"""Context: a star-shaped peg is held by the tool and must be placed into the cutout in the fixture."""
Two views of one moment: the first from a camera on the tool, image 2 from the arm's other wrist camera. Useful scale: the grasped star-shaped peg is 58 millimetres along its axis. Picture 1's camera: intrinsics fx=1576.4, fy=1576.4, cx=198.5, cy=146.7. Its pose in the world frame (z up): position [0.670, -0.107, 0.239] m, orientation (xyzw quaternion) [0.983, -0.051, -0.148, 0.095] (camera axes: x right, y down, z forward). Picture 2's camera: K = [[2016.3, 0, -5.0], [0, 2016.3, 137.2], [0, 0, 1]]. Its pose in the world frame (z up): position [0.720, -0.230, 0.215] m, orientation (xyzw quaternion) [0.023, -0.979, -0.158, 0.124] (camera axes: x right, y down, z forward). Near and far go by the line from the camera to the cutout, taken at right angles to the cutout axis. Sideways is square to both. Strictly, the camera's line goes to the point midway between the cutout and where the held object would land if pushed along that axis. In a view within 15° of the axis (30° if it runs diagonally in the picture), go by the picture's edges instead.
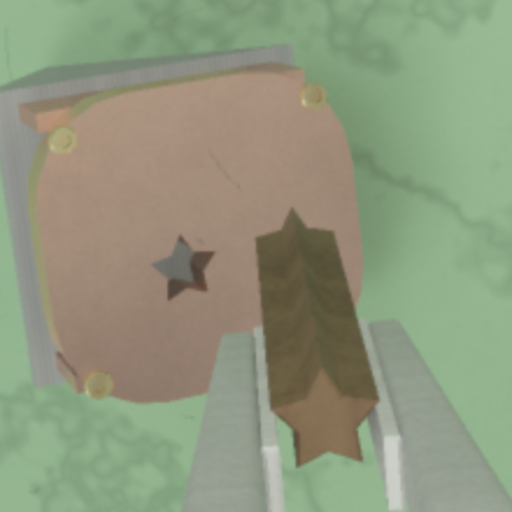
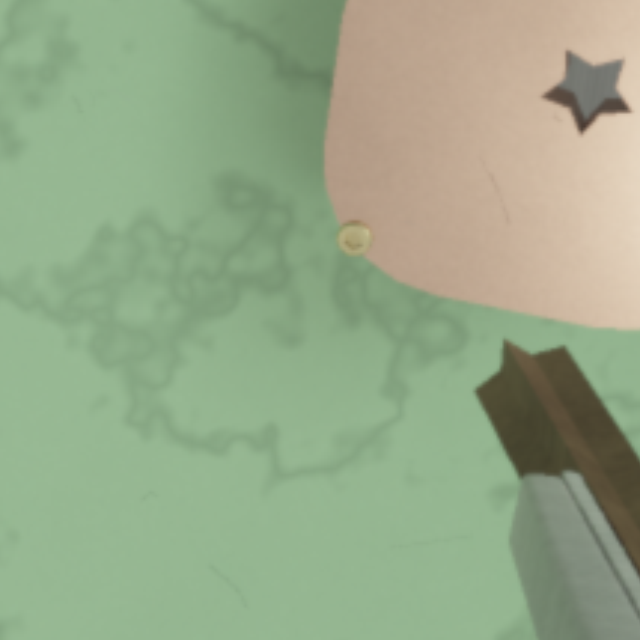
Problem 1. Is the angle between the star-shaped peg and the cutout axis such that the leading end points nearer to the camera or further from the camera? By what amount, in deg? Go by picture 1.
further, 13°

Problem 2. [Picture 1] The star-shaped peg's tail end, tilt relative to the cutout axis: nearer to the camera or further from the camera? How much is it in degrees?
nearer, 13°

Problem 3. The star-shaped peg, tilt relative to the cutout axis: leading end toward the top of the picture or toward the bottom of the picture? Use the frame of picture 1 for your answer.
up

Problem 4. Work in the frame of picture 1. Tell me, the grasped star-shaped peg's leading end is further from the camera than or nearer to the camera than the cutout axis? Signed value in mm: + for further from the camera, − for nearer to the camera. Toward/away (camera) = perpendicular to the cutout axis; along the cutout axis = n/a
-10.2

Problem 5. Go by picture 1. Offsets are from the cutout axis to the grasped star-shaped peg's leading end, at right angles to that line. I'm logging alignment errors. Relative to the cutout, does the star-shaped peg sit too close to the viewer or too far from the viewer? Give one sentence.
It sits too close to the viewer.

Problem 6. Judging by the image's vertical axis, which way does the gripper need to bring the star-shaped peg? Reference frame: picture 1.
Down
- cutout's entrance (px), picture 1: (184, 268)
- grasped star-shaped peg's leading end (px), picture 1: (295, 245)
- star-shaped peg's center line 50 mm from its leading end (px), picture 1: (321, 392)
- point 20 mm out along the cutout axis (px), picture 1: (223, 296)
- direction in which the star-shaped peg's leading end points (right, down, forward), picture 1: [0.01, -0.21, 0.98]
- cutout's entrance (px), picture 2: (588, 90)
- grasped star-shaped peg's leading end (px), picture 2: (525, 379)
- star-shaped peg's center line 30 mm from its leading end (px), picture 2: (608, 521)
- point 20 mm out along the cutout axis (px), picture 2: (575, 134)
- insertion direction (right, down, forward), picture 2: [0.34, -0.26, 0.90]
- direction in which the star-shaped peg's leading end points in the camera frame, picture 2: [0.03, -0.27, 0.96]
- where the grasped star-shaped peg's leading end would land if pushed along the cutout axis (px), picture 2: (573, 208)
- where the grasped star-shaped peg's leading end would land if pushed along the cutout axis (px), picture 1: (168, 178)

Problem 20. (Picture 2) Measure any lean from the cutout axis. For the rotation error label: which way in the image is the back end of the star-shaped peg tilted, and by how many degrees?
Right, 18°

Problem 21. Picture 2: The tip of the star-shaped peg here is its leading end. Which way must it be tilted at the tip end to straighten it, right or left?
right
